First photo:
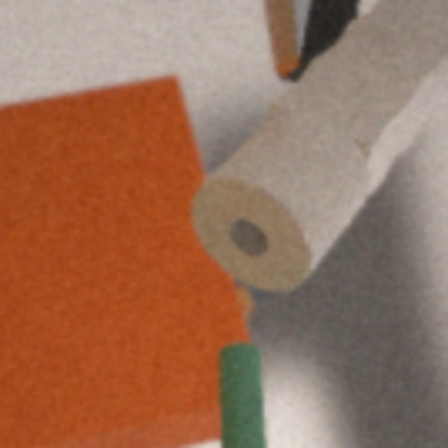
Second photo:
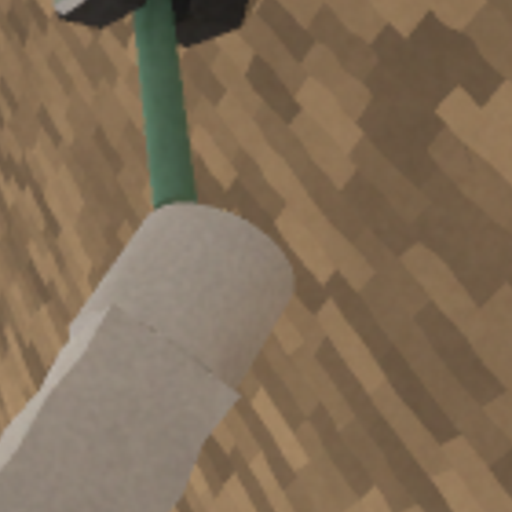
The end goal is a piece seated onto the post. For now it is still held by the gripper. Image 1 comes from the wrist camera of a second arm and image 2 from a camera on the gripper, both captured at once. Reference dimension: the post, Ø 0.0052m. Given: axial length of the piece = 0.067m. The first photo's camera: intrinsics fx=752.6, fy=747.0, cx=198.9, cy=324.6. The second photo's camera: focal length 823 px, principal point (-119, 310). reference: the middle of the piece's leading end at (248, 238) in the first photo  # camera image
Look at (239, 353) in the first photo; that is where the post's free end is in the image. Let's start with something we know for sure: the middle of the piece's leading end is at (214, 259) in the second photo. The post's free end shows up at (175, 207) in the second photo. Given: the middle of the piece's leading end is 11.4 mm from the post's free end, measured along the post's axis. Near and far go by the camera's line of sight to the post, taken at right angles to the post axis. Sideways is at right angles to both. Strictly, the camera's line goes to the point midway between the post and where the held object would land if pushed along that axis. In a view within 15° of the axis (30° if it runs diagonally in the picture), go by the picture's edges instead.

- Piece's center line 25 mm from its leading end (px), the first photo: (340, 132)
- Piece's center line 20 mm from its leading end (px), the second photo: (122, 401)
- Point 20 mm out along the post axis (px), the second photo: (193, 360)
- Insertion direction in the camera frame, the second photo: [0.04, -0.91, 0.40]
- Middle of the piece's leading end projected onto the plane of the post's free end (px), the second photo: (202, 169)
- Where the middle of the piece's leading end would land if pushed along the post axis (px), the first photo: (253, 316)
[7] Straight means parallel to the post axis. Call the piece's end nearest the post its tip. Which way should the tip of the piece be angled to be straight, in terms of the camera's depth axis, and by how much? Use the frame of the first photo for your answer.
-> Away from the camera, 9.1°
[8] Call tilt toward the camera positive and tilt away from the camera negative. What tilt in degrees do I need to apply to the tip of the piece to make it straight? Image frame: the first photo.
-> -9.1°
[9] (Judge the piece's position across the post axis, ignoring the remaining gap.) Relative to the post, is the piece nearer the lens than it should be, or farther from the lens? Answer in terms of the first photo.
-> Nearer
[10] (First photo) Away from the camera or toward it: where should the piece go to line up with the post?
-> Away from it
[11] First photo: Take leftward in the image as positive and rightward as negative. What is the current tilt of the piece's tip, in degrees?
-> 33.2°
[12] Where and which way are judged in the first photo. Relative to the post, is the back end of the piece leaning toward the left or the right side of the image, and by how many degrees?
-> Toward the right side, 33.2 degrees
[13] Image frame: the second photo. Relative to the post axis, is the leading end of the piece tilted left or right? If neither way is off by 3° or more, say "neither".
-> Right
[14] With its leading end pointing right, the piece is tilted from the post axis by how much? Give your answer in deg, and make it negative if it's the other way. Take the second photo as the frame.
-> 30.9
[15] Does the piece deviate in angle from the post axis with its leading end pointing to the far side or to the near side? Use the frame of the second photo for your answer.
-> Far side
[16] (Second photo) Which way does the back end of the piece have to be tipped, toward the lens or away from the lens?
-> Away from the lens
